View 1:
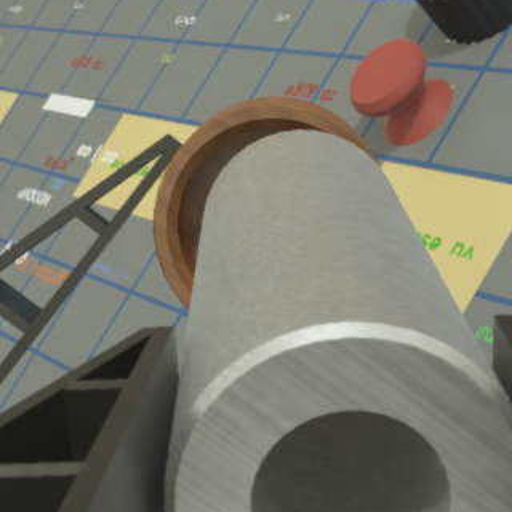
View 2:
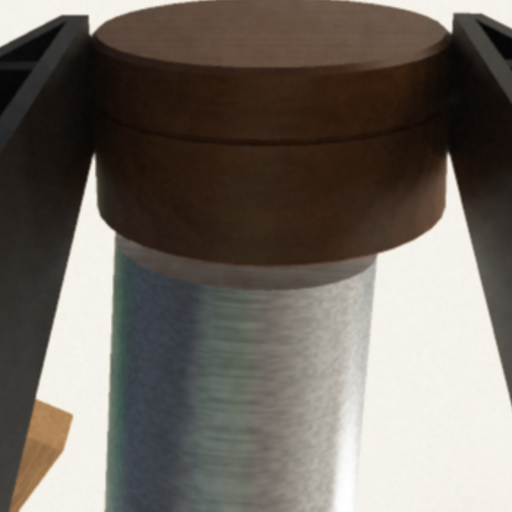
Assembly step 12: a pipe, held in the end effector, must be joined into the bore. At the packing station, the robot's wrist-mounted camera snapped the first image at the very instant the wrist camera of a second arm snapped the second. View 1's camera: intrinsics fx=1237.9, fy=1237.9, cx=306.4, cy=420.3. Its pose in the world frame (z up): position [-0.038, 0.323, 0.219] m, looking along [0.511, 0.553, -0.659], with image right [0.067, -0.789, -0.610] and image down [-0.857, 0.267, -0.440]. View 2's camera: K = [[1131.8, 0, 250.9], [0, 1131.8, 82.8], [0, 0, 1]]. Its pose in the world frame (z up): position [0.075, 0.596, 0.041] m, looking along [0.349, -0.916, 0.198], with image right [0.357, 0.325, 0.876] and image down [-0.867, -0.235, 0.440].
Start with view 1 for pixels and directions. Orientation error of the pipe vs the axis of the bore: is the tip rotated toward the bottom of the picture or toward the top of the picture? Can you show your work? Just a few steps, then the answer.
Tip at (301, 230)
50 mm back along its center line: (315, 307)
If it were straight, that would be at (305, 285)
The difference has a component of 22.1 px toward the bottom of the picture
At about 6.52 px/mm, that's 22.1 / 6.52 = 3.4 mm
Its back end leans asin(3.4 / 50) = 4° that way, so its tip points toward the top of the picture
Answer: up
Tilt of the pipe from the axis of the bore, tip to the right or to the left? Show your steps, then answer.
Tip at (301, 230)
50 mm back along its center line: (315, 307)
If it were straight, that would be at (305, 285)
The difference has a component of 10.7 px to the right
At about 6.64 px/mm, that's 10.7 / 6.64 = 1.6 mm
Its back end leans asin(1.6 / 50) = 2° that way, so its tip points to the left
Answer: left
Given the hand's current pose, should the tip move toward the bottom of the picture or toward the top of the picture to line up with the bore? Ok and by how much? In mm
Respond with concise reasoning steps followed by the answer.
Tip at (301, 230), bore at (274, 229)
Gap along the axis ≈ 7.4 mm
Pushed straight in, it lands at (301, 224)
Its miss has a component of 5.0 px toward the top of the picture
Scale that way ≈ 5.14 px/mm
Offset = 5.0 / 5.14 = 1.0 mm
Answer: 1.0 mm down
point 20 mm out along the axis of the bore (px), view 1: (273, 247)
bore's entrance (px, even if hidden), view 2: (270, 198)
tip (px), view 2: (246, 238)
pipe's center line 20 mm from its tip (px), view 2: (238, 367)
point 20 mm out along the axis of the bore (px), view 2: (271, 332)
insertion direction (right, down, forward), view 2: [-0.01, -0.97, -0.25]
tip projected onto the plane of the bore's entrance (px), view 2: (246, 188)
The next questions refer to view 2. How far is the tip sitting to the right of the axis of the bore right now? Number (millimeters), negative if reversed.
-3.4
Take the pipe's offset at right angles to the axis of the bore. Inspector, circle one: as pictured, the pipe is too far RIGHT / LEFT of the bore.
Left
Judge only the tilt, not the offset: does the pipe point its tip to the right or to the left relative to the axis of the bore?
right
